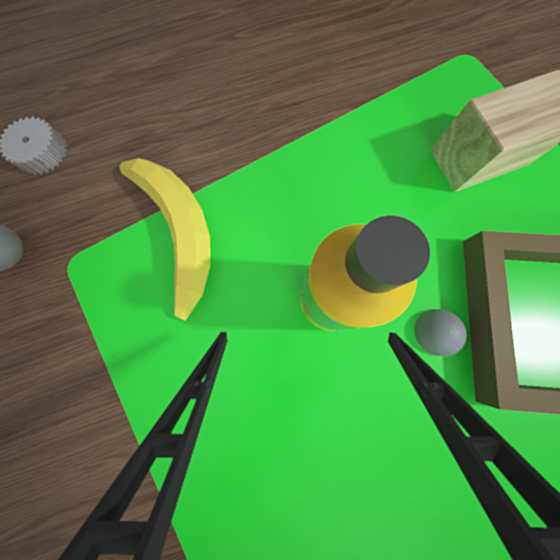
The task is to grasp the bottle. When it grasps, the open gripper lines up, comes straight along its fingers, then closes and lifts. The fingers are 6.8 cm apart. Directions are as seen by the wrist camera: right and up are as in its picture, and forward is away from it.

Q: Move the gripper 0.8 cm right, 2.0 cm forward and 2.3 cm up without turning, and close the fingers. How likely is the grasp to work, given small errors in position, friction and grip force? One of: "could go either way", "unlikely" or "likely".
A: unlikely
